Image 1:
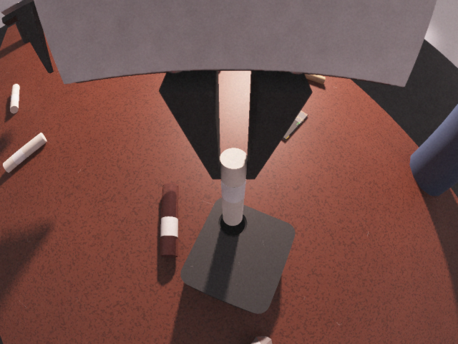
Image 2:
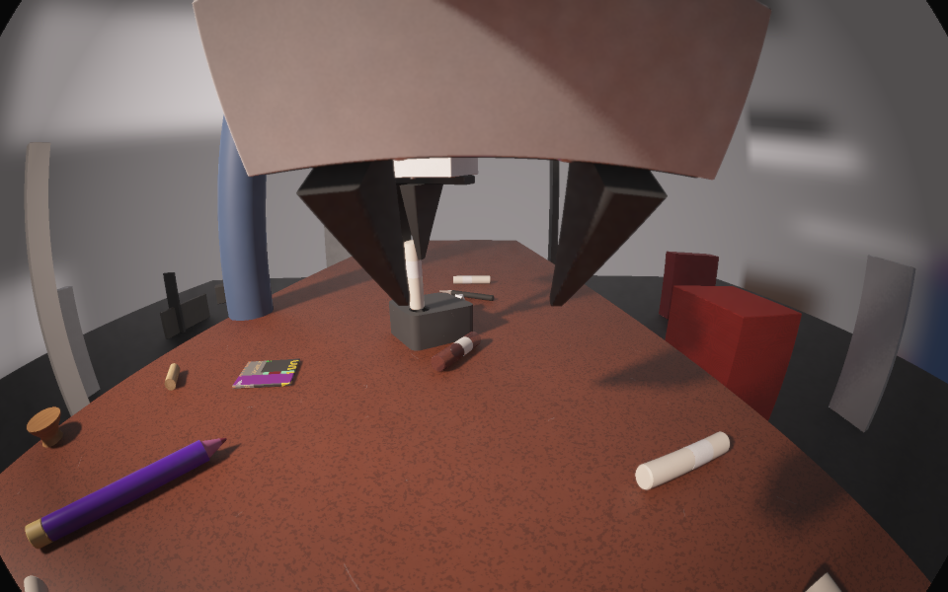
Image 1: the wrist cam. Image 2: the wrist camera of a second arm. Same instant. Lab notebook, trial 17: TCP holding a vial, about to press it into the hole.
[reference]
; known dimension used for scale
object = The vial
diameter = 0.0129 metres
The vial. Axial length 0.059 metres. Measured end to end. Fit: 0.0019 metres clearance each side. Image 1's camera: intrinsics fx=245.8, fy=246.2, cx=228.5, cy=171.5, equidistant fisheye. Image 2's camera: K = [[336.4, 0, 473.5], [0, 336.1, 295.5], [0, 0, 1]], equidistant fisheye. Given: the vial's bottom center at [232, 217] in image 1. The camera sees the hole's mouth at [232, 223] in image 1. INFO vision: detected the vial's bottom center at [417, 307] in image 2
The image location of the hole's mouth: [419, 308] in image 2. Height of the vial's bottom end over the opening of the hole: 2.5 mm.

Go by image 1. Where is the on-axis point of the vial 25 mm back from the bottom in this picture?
[233, 197]
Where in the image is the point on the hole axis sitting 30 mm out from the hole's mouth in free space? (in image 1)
[237, 206]
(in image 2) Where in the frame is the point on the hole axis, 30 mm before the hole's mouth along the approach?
[418, 275]
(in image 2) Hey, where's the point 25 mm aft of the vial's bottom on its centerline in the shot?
[415, 280]
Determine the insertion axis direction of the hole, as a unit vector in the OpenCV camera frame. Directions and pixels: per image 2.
[0.00, 0.97, 0.26]
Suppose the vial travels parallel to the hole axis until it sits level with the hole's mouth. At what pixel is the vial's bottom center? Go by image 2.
[417, 309]
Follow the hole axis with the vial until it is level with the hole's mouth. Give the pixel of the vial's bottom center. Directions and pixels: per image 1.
[232, 218]
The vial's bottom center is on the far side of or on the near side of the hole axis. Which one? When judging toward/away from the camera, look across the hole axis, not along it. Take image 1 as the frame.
far side
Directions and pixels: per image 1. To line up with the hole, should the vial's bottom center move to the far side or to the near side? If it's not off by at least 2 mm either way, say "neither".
near side
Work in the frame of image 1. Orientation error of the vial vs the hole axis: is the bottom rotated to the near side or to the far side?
near side
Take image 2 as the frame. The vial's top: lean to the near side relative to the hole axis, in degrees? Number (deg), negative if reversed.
9
